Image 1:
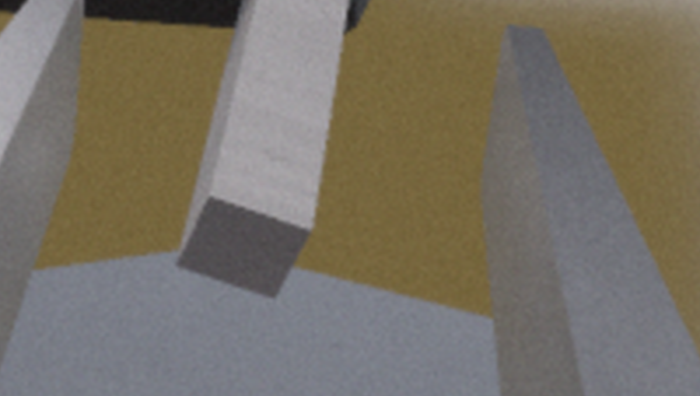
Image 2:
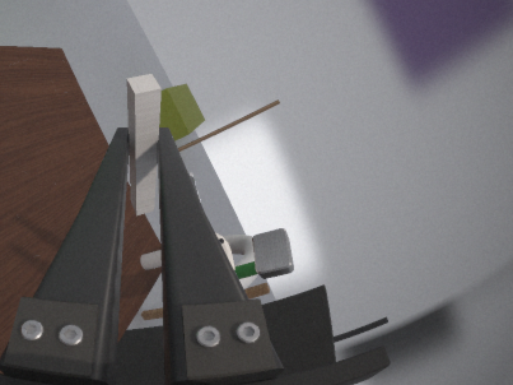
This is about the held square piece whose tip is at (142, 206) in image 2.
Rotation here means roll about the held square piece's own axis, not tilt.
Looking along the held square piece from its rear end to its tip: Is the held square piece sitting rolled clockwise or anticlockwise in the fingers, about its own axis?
Anticlockwise
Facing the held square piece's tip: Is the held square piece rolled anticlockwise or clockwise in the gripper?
Clockwise
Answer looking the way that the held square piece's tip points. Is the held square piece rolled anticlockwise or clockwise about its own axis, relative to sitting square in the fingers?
Anticlockwise
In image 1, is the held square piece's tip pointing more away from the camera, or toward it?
Toward
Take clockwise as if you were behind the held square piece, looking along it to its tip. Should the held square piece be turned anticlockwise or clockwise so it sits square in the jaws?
Clockwise
